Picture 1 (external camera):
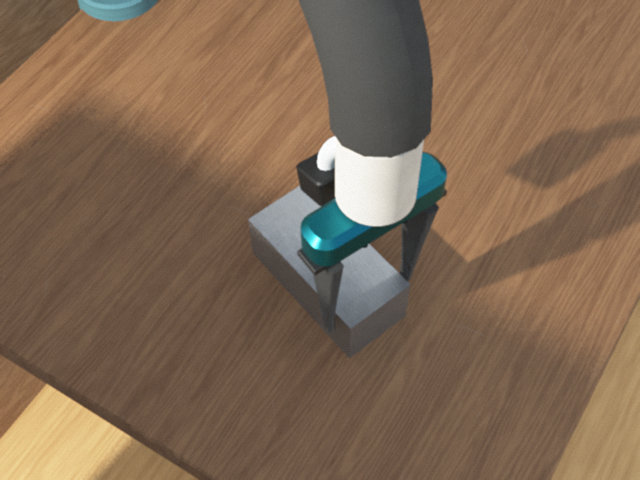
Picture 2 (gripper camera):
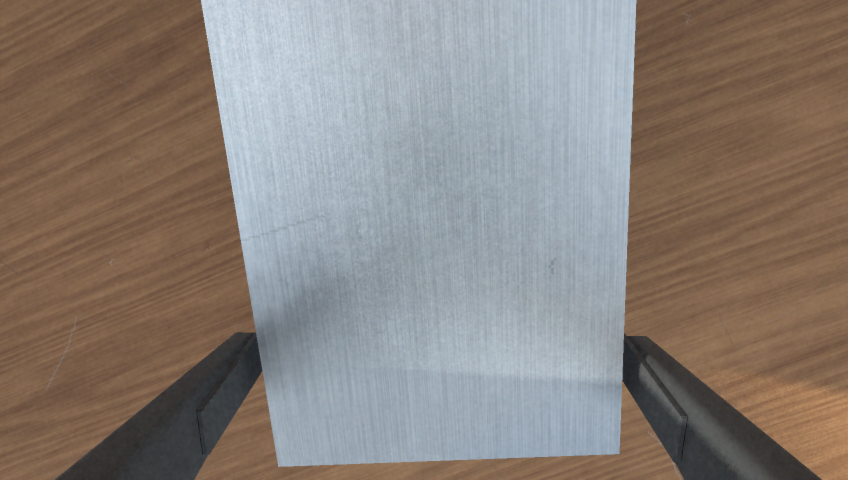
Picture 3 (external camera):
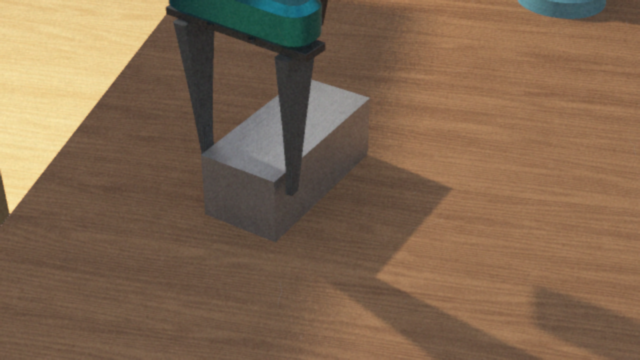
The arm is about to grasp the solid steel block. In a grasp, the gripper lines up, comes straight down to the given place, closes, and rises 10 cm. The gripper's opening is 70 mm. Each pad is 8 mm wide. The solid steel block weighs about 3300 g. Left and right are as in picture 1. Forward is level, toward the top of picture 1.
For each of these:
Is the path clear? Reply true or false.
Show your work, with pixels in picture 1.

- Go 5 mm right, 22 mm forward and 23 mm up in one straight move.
Path of the gripper's tip: [367, 303] to [374, 264]
Height above the table: 38 mm to 60 mm
After 9 mm, a finger hits the solid steel block at [330, 306].
Answer: false
